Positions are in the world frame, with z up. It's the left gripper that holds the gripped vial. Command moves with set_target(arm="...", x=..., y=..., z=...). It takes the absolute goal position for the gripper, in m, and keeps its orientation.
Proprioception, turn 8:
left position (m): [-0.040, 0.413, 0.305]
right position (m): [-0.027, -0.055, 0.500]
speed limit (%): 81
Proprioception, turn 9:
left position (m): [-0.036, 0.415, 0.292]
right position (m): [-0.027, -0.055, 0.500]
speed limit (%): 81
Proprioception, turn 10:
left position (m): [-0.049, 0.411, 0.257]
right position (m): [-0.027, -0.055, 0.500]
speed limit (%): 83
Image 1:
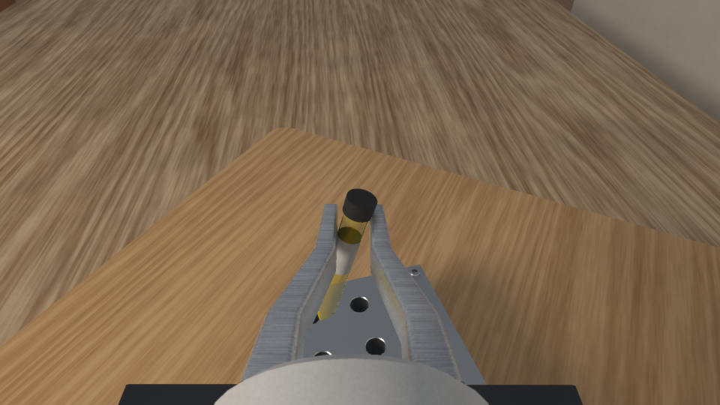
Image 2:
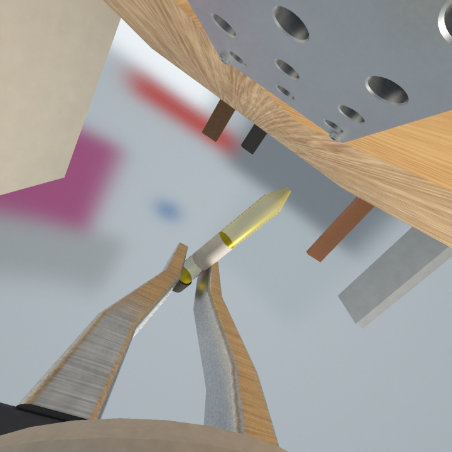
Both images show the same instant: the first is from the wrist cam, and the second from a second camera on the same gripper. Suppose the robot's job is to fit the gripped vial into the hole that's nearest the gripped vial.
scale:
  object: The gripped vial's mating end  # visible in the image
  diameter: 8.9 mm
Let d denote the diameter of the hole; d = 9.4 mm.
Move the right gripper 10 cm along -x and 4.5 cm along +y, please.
set_target(arm="right", x=-0.127, y=-0.010, z=0.500)
